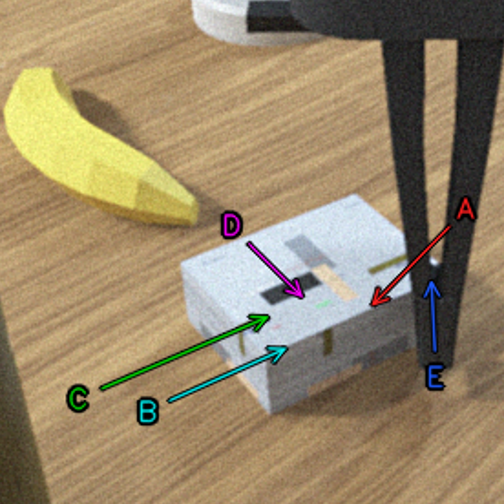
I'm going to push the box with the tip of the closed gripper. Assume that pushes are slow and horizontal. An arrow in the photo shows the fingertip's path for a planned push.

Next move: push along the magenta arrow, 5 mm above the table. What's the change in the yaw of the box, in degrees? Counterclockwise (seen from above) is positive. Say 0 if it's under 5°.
0
